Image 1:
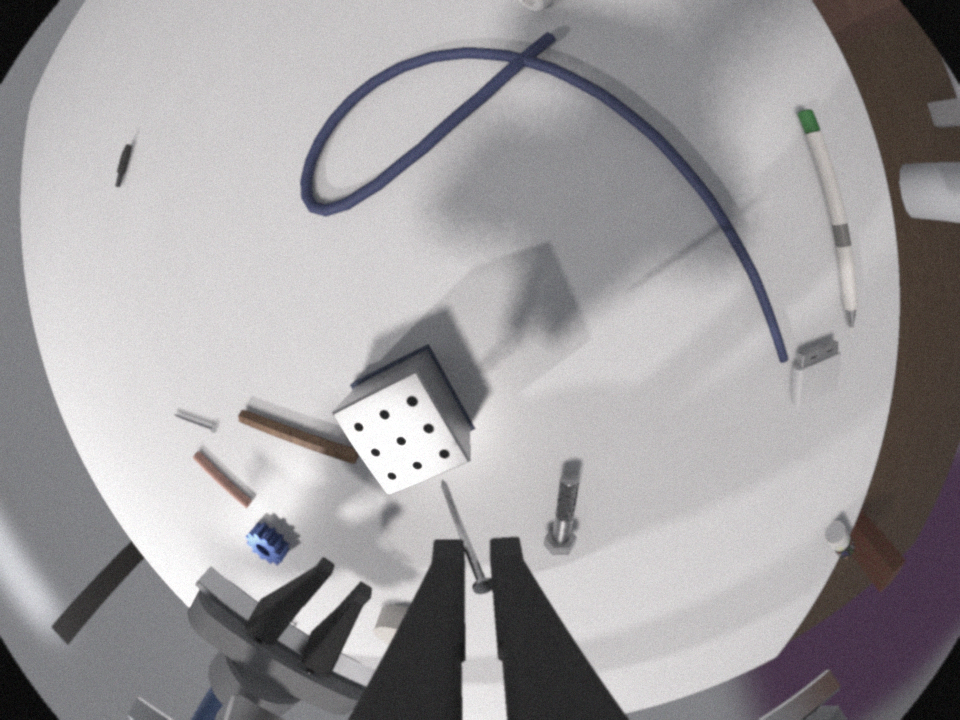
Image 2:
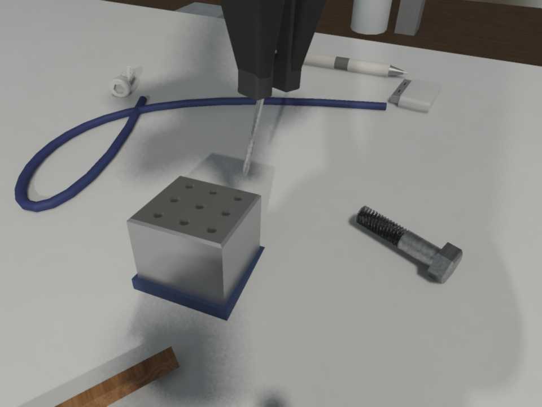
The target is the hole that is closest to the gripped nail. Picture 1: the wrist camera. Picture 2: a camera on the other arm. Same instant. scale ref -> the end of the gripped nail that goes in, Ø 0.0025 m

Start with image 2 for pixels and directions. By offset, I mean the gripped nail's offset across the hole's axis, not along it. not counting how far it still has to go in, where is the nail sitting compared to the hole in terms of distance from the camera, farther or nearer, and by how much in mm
nearer, 3.3 mm
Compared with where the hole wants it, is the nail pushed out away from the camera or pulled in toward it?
Pulled in
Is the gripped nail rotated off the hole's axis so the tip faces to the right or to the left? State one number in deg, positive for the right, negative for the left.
-11
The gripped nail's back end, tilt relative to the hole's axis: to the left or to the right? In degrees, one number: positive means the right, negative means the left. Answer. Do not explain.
11
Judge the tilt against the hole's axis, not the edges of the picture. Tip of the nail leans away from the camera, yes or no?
No
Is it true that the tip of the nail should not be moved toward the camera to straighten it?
Yes
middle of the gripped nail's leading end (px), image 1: (442, 479)
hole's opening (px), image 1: (444, 454)
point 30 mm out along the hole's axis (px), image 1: (438, 502)
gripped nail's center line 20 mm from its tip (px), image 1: (455, 514)
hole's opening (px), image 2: (238, 198)
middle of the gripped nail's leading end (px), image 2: (243, 178)
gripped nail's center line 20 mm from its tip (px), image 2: (253, 130)
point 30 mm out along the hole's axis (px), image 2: (237, 132)
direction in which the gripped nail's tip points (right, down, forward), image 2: [-0.22, 0.89, 0.39]
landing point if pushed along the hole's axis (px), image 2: (243, 202)
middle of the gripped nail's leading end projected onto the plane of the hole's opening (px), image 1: (444, 463)
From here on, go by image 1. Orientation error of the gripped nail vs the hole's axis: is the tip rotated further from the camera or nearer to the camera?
further
